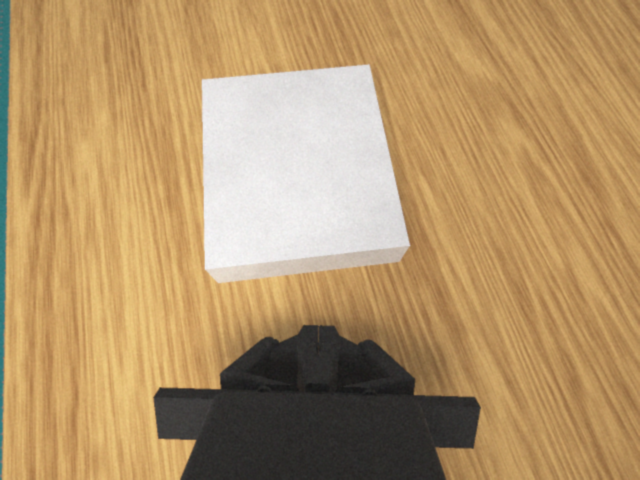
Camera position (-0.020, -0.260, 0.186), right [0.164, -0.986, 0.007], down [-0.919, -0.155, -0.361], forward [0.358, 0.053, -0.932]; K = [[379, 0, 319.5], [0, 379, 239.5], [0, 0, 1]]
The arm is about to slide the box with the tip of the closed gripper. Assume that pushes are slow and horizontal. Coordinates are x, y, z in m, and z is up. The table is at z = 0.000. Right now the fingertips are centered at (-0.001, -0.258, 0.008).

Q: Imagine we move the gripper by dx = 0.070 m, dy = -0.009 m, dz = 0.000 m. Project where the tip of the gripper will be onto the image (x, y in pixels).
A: (358, 207)

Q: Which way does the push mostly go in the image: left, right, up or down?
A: up

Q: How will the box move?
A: It slides, and turns counterclockwise by about 20° (seen from above).
